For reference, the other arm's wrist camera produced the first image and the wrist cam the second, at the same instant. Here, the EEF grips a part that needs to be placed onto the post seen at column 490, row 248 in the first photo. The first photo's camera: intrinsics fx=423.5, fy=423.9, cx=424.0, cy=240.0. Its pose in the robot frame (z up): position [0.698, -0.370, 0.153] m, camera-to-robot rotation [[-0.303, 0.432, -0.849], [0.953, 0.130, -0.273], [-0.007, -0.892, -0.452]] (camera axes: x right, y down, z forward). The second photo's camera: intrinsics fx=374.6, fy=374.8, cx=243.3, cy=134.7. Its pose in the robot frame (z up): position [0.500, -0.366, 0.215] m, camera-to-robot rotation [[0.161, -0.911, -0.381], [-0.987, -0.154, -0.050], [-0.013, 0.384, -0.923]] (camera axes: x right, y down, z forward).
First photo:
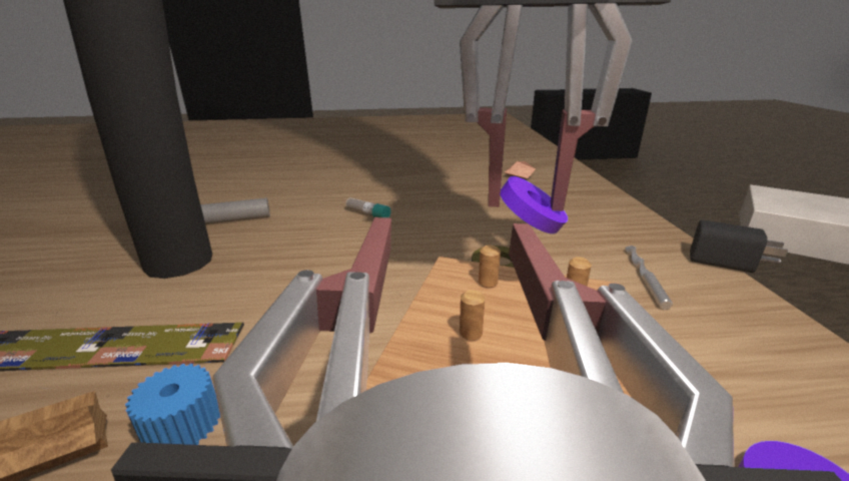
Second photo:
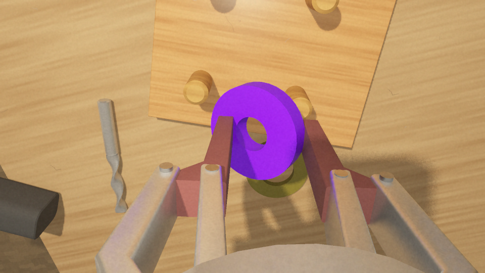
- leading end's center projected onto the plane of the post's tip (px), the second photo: [259, 108]
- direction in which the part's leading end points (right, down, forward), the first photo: [-0.49, 0.73, 0.48]
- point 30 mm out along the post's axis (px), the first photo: [493, 208]
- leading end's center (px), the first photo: [528, 210]
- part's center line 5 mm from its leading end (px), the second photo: [256, 131]
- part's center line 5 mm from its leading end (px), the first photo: [533, 204]
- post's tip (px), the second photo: [300, 110]
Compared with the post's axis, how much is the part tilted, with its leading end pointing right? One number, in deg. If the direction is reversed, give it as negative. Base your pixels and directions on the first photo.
-30
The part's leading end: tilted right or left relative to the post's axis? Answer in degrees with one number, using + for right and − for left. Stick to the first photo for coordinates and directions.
-30
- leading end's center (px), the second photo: [261, 128]
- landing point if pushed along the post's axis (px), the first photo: [524, 251]
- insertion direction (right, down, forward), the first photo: [0.01, 0.89, 0.45]
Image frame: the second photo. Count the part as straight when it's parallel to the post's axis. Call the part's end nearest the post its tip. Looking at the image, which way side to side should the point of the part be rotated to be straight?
Left
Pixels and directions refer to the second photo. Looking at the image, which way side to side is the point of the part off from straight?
Right
